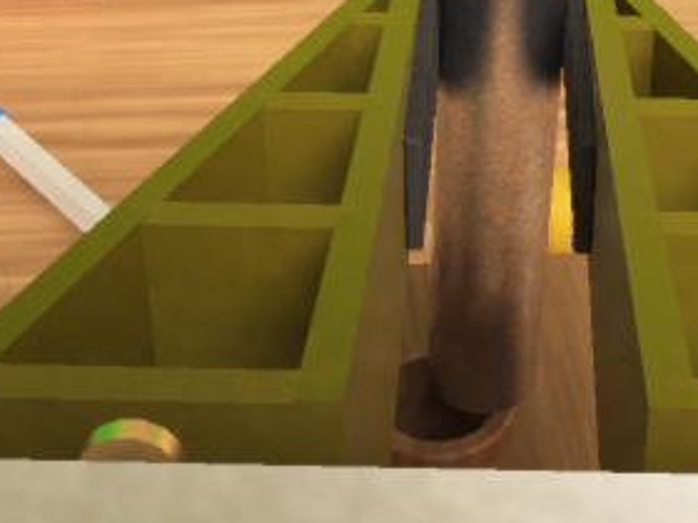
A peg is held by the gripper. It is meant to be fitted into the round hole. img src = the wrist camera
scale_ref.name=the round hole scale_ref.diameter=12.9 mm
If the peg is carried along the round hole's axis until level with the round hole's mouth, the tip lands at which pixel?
[481, 388]

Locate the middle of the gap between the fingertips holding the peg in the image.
[502, 9]

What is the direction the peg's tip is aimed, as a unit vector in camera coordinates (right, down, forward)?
[-0.04, 0.86, 0.50]

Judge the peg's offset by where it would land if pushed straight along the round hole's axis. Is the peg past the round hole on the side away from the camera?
Yes

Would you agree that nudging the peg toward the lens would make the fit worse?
No

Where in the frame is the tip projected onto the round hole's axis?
[437, 378]

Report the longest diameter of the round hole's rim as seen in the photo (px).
113

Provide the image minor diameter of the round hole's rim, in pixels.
86

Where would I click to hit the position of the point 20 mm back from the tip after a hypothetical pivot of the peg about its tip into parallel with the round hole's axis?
[488, 240]

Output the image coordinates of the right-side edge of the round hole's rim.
[493, 396]

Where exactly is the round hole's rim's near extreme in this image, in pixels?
[435, 438]

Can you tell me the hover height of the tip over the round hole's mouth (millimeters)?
2.5

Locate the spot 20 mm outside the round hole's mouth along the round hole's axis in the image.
[440, 264]

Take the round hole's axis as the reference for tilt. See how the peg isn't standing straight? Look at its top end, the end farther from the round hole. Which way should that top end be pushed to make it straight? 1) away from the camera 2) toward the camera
2

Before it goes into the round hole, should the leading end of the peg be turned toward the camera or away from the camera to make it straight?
away

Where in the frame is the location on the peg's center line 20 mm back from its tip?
[490, 234]

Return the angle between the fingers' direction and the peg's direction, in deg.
86

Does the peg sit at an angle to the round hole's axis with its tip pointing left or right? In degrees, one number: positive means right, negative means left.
-1

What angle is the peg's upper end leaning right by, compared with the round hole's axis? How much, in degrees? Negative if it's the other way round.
1

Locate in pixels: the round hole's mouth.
[437, 394]

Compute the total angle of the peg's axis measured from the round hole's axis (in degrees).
3
